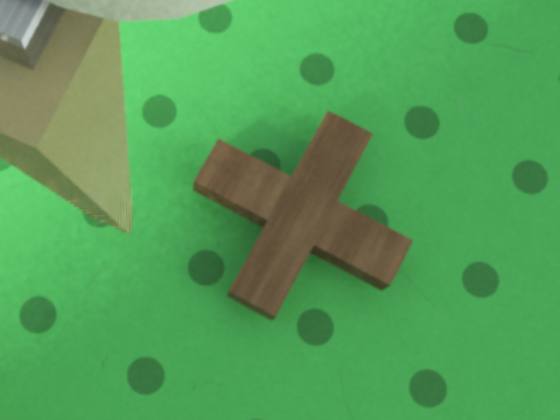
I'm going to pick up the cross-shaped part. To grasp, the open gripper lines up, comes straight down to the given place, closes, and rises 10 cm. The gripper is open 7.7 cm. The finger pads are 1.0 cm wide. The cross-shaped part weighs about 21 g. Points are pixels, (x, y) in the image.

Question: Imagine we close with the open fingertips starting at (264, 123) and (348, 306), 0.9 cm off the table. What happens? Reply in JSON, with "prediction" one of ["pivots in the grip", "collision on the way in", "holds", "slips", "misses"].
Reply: {"prediction": "holds"}
